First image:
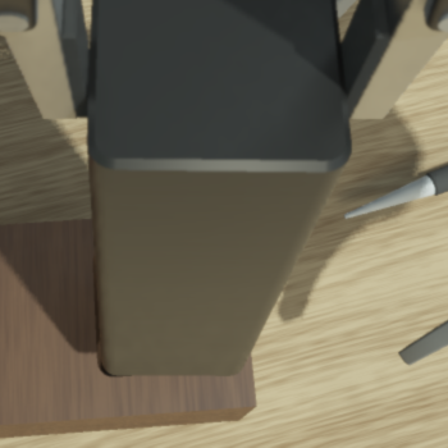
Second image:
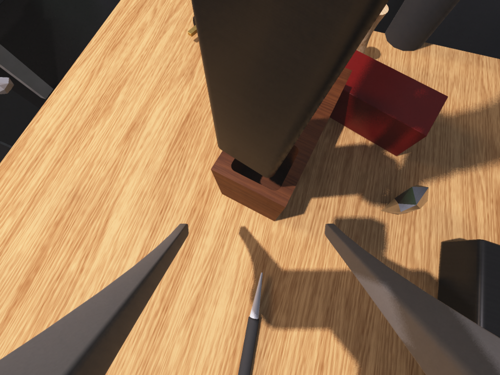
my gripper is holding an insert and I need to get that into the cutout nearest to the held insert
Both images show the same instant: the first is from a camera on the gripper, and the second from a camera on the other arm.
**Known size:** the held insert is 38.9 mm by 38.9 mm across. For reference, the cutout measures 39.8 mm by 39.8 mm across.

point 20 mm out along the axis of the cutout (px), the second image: [267, 144]
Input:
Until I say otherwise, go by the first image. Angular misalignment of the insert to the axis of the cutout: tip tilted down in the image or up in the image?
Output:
down
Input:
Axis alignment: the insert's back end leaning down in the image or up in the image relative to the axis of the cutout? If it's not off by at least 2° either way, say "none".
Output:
up
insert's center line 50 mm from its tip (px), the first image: [182, 246]
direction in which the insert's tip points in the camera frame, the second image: [-0.07, 0.22, 0.97]
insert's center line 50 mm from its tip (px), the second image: [274, 79]
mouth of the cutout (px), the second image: [265, 158]
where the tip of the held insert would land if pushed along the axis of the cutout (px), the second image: [257, 158]
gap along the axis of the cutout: 29 mm
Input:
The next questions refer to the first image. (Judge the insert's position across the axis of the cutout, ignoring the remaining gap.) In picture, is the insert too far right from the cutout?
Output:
Yes
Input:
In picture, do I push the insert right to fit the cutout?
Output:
No
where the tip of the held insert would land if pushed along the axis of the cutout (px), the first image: [171, 321]
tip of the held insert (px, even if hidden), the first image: [172, 305]
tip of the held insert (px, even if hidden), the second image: [259, 138]
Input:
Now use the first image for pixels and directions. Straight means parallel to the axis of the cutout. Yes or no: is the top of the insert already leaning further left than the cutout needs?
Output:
no
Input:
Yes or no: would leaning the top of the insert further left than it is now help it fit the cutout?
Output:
yes
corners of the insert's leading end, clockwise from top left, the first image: [108, 241], [235, 242], [240, 372], [105, 371]
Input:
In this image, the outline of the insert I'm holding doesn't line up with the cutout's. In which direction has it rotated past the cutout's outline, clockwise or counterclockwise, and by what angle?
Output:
Clockwise, 4°.
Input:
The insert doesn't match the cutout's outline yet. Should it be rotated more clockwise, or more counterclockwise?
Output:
It should be rotated more counterclockwise.
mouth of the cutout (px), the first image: [159, 306]
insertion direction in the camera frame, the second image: [0.00, 0.30, 0.95]
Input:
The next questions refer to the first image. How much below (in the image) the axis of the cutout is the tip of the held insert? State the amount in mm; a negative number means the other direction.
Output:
5
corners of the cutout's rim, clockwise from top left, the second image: [253, 126], [300, 148], [277, 192], [228, 168]
